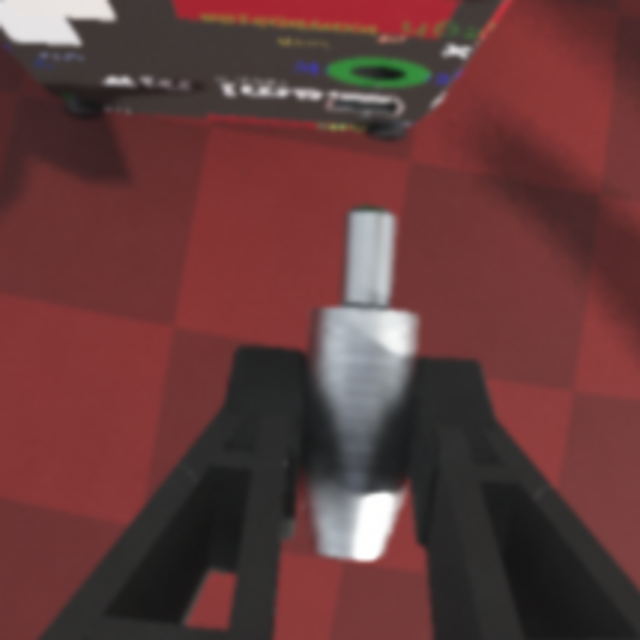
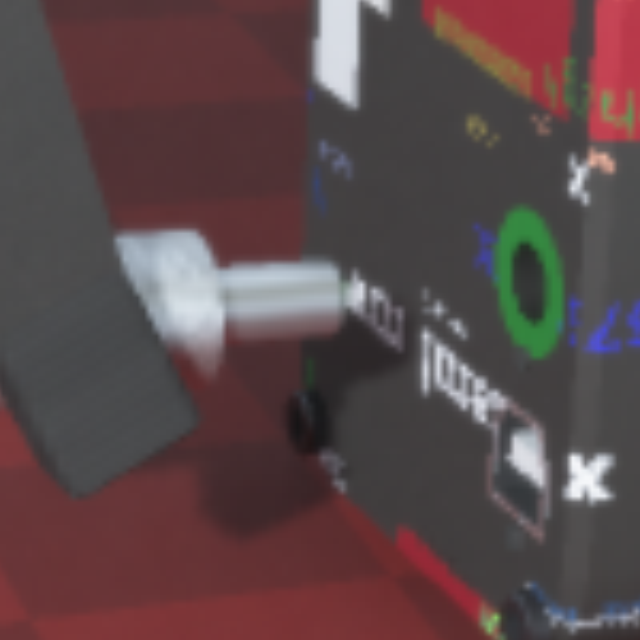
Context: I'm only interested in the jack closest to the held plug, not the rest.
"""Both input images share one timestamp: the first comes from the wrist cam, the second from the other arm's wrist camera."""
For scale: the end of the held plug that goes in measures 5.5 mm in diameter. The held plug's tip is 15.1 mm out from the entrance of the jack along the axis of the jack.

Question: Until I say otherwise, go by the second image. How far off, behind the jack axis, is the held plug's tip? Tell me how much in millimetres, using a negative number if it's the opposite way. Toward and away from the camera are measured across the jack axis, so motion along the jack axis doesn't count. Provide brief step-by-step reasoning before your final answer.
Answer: The second image: leading end at (339, 295), jack at (529, 283)
The first image: leading end at (371, 208), jack at (378, 73)
Let g be the gap along the axis, d the offset away from the second image's camera, and s the offset downward in the second image
s ≈ -0.9 mm
In the second image it looks 13.6 mm out along the axis: 0.91 g + 0.42 d = 13.6
In the first image it looks 0.1 mm across the axis (right is positive): -0.95 d + 0.31 s = 0.1
Solving: g = 15.1 mm, d = -0.4 mm
So: -0.4

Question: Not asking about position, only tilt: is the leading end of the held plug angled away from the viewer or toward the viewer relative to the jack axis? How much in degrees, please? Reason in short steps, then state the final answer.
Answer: If it were straight, the held plug would be seen about 68° from end-on
It's seen about 67° from end-on
Its tail end leans 68 - 67 = 1° toward the viewer, so its leading end points away from the viewer
So: 1 deg away

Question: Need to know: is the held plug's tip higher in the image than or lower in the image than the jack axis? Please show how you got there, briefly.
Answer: Leading end at (339, 295), jack at (529, 283)
Gap along the axis ≈ 15.1 mm
Pushed straight in, it lands at (530, 270)
Its miss has a component of 12.0 px toward the top of the picture
Scale that way ≈ 13.53 px/mm
Offset = 12.0 / 13.53 = 0.9 mm
So: higher

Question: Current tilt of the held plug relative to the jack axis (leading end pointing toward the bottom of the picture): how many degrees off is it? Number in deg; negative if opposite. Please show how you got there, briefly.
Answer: Leading end at (339, 295)
10 mm back along its center line: (206, 308)
If it were straight, that would be at (206, 313)
The difference has a component of 4.6 px toward the top of the picture
At about 14.17 px/mm, that's 4.6 / 14.17 = 0.3 mm
Its tail end leans asin(0.3 / 10) = 2° that way, so its leading end points toward the bottom of the picture
So: 2

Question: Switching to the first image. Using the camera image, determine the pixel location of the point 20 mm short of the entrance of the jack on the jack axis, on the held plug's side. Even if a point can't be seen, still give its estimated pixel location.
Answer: (367, 255)

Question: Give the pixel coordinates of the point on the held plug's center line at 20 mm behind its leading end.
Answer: (358, 398)

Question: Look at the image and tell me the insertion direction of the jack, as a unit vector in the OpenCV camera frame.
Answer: [0.07, -0.99, 0.15]

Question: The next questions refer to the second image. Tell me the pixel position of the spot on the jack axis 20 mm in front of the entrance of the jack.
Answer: (274, 316)

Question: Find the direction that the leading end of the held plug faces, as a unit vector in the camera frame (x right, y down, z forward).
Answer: [0.83, -0.06, 0.55]

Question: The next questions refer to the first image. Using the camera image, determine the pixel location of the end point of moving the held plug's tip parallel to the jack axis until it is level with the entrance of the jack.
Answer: (379, 70)
